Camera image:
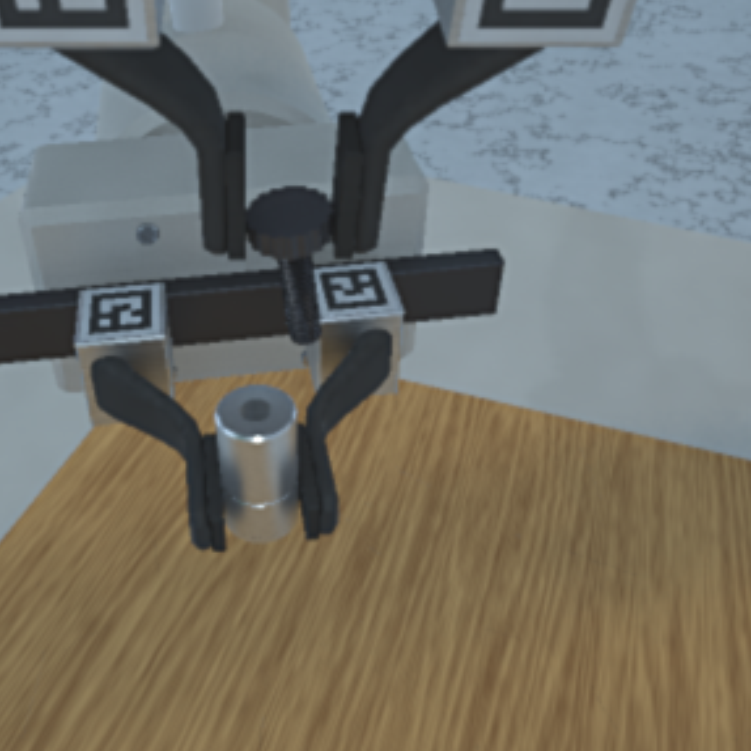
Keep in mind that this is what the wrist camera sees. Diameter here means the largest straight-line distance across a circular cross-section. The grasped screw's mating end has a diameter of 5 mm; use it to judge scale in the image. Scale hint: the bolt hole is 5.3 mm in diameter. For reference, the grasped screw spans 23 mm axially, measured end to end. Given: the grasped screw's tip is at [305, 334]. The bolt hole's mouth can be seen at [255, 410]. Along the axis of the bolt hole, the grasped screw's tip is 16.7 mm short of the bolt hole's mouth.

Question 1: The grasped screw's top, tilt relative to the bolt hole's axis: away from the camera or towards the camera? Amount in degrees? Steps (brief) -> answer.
Lower end at [305, 334]
20 mm back along its center line: [290, 227]
If it were straight, that would be at [303, 217]
The difference has a component of 8.0 px towards the camera
At about 3.72 px/mm, that's 8.0 / 3.72 = 2.2 mm
Its top leans asin(2.2 / 20) = 6° that way, so its lower end points away from the camera
=> towards, 6°

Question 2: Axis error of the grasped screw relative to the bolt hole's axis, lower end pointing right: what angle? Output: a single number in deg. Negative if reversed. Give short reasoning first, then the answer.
Lower end at [305, 334]
20 mm back along its center line: [290, 227]
If it were straight, that would be at [303, 217]
The difference has a component of 13.6 px left
At about 7.38 px/mm, that's 13.6 / 7.38 = 1.8 mm
Its top leans asin(1.8 / 20) = 5° that way, so its lower end points right
=> 5

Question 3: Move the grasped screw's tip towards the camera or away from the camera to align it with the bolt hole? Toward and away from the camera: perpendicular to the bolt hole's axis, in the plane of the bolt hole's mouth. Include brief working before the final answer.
Lower end at [305, 334], bolt hole at [255, 410]
Gap along the axis ≈ 16.7 mm
Pushed straight in, it lands at [307, 418]
Its miss has a component of 10.6 px towards the camera
Scale that way ≈ 4.38 px/mm
Offset = 10.6 / 4.38 = 2.4 mm
=> away

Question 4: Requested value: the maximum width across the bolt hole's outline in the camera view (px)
33 px

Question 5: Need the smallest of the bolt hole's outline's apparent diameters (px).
23 px

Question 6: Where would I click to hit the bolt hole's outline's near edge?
[255, 421]

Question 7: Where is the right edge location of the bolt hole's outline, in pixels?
[272, 409]

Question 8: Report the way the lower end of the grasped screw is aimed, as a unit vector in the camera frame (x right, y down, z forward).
[0.12, 0.80, 0.59]
